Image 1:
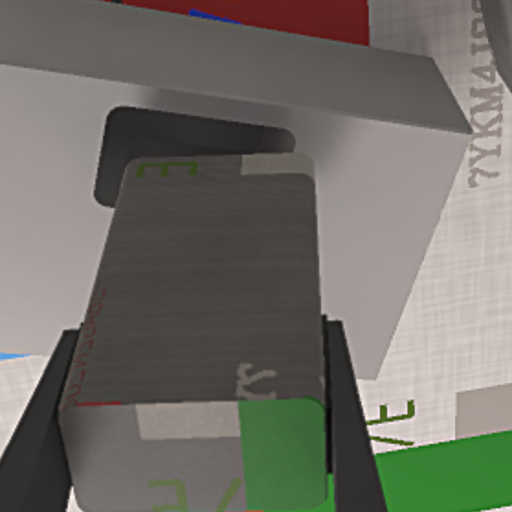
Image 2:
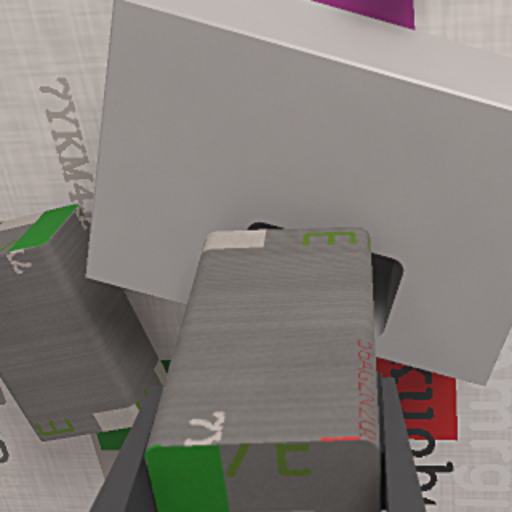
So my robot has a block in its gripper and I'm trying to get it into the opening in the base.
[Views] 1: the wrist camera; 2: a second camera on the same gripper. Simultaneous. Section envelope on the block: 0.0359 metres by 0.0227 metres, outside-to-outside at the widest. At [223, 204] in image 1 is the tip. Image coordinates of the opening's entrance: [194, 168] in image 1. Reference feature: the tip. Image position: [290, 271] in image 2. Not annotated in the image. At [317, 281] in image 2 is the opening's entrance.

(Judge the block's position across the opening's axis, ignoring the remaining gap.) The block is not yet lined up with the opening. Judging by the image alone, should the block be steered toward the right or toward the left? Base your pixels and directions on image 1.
Toward the left
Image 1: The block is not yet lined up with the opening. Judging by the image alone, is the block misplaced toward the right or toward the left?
Toward the right
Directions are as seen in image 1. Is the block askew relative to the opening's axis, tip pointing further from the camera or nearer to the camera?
Further
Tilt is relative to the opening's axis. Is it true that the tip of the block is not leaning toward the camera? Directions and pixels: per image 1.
Yes
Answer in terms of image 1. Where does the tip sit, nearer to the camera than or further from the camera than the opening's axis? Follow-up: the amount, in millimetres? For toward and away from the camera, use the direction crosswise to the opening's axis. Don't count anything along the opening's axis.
5.7 mm further
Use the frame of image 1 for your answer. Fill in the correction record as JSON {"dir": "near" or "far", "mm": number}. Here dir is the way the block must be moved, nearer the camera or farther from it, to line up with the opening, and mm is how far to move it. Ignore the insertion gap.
{"dir": "near", "mm": 5.7}
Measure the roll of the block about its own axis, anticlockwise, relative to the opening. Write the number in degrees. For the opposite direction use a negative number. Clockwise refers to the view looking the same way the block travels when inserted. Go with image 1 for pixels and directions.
+16
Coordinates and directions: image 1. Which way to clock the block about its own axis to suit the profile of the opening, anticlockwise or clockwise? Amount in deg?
16 deg clockwise
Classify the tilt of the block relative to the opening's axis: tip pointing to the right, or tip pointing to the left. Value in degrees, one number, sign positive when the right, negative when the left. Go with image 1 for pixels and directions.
+7
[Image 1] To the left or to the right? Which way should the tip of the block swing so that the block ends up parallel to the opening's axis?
Left
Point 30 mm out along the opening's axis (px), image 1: [202, 268]
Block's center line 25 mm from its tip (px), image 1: [214, 288]
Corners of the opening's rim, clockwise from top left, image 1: [108, 103], [299, 130], [271, 226], [91, 205]
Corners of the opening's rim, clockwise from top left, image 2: [249, 218], [407, 262], [380, 341], [231, 300]
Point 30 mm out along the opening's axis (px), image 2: [293, 365]
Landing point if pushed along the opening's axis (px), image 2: [294, 260]
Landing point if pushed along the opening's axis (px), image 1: [222, 189]
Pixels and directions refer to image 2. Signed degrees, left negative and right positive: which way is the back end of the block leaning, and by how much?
+7°
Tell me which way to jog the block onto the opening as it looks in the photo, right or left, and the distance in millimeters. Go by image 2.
Right, 6.4 millimeters
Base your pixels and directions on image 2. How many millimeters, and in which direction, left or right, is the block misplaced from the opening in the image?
6.4 mm, left
